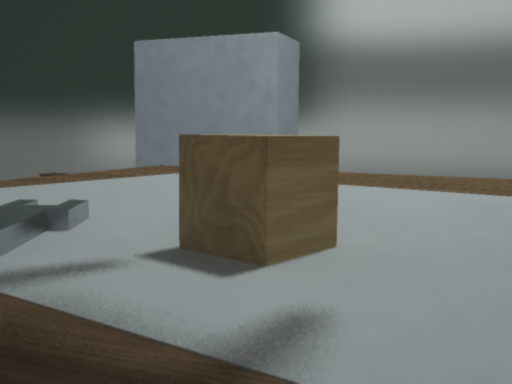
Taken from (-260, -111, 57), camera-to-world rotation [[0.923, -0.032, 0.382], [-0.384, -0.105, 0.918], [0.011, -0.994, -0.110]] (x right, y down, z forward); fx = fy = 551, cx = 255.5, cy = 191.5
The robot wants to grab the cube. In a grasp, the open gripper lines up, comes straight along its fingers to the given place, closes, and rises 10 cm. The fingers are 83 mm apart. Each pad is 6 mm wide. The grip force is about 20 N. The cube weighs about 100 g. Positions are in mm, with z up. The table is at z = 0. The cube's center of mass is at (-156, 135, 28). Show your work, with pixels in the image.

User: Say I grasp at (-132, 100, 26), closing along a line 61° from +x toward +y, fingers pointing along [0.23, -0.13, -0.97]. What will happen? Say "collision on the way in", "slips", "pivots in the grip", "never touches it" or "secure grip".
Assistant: Open fingertips: (342, 216) and (335, 192)
Their height above the table: 26 mm
Way in: clear.
The fingers overlap it by 31 mm from their tips.
They meet a corner or a slope.
That's too steep for friction to hold.
Answer: slips
